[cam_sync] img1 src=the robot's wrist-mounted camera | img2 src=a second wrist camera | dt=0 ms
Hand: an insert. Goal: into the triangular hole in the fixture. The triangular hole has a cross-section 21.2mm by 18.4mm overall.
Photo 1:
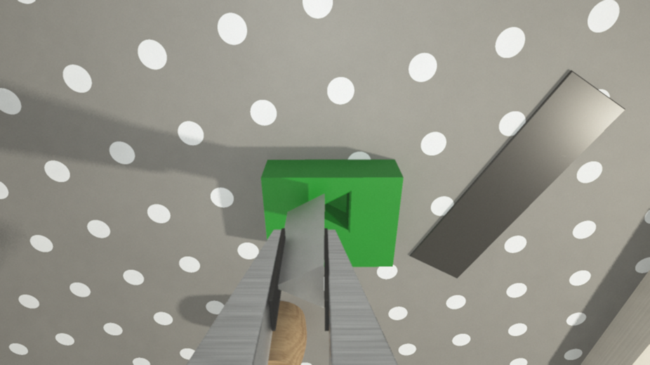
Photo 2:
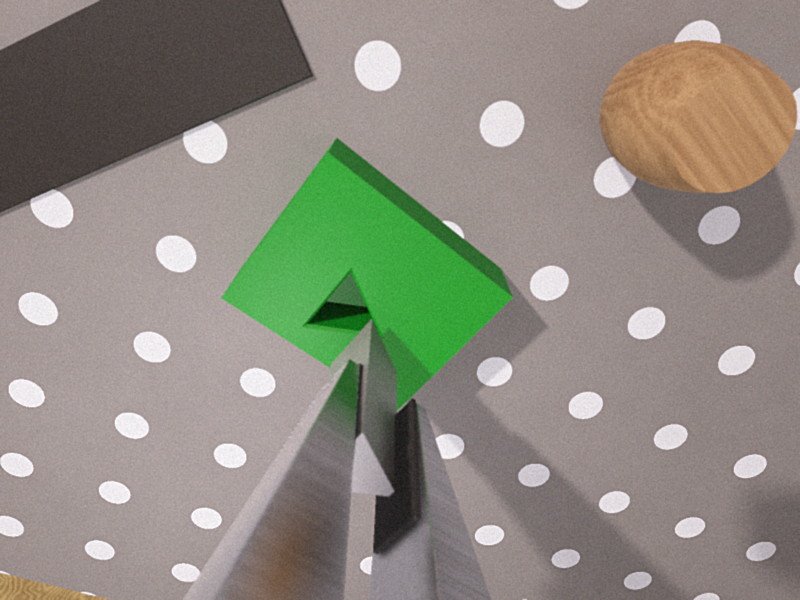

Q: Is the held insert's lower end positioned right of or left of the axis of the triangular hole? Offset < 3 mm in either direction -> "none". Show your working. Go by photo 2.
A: Leading end at (366, 352), triangular hole at (345, 312)
Gap along the axis ≈ 5.6 mm
Pushed straight in, it lands at (367, 341)
Its miss has a component of 26.0 px right
Scale that way ≈ 3.49 px/mm
Offset = 26.0 / 3.49 = 7.4 mm
Final answer: Right
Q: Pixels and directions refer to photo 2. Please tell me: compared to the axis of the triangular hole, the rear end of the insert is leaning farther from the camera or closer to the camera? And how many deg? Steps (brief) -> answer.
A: Leading end at (366, 352)
30 mm back along its center line: (360, 423)
If it were straight, that would be at (359, 422)
The difference has a component of 0.6 px farther from the camera
At about 3.36 px/mm, that's 0.6 / 3.36 = 0.2 mm
Its rear end leans asin(0.2 / 30) = 0° that way
Final answer: 0°
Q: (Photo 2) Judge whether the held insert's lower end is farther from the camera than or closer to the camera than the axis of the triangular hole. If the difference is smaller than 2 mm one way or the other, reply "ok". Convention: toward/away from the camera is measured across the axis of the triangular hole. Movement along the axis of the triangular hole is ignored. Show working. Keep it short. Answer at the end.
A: Photo 2: leading end at (366, 352), triangular hole at (345, 312)
Photo 1: leading end at (312, 212), triangular hole at (335, 212)
Let g be the gap along the axis, d the offset away from photo 2's camera, and s the offset to the right in photo 2
s ≈ 7.5 mm
In photo 2 it looks 10.2 mm out along the axis: 0.49 g + 0.87 d - 0.04 s = 10.2
In photo 1 it looks -0.9 mm out along the axis: 0.54 g - 0.75 d + 0.37 s = -0.9
Solving: g = 5.6 mm, d = 8.9 mm
Final answer: Farther
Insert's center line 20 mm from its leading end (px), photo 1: (310, 239)
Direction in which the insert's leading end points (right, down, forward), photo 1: [0.01, -0.46, 0.89]
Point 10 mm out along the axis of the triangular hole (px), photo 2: (342, 329)
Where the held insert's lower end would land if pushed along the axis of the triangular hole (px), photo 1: (312, 205)
